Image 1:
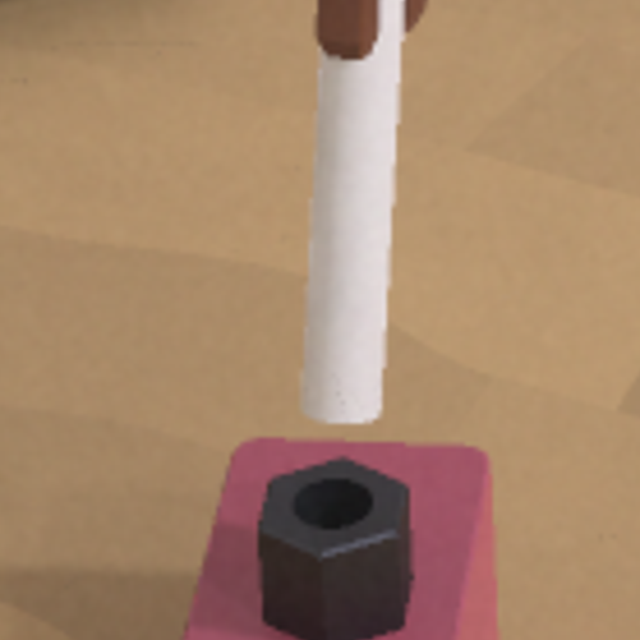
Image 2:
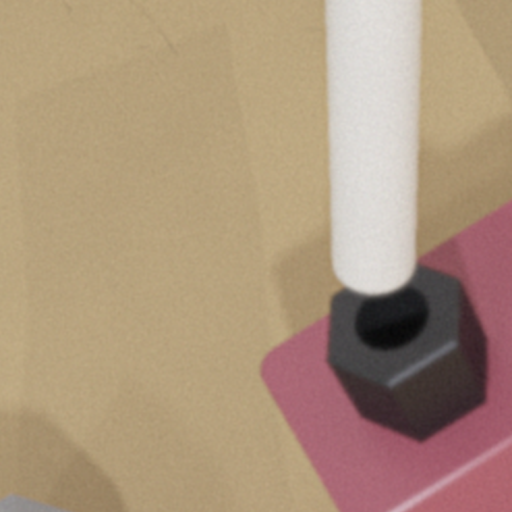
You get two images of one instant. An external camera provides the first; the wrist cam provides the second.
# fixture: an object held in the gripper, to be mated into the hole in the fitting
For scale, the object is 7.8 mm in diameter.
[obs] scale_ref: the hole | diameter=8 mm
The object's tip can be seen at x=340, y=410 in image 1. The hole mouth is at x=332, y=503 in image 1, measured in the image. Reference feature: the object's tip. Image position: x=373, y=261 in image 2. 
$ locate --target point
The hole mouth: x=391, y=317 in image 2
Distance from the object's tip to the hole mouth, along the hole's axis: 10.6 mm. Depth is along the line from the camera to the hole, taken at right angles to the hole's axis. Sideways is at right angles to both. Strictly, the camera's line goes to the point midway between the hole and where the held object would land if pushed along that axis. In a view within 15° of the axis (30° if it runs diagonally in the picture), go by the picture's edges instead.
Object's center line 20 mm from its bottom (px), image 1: x=351, y=212
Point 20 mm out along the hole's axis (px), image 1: x=322, y=336
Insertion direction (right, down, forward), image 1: [0.03, 0.89, 0.45]
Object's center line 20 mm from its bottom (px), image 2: x=373, y=110
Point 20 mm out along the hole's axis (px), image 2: x=328, y=201
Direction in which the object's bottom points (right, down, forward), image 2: [0.00, 0.61, 0.79]
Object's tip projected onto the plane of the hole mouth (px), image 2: x=405, y=320
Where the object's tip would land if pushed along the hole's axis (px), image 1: x=346, y=497
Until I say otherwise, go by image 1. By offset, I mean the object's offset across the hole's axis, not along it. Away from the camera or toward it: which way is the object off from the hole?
away
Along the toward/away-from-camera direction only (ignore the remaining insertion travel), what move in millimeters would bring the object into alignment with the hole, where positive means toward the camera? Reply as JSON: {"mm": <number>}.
{"mm": 0.8}
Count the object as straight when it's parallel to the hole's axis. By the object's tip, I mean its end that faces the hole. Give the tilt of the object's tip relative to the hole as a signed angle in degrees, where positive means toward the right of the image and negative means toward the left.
-6°
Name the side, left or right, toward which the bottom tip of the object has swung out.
left
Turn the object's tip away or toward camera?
away
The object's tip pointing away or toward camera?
toward
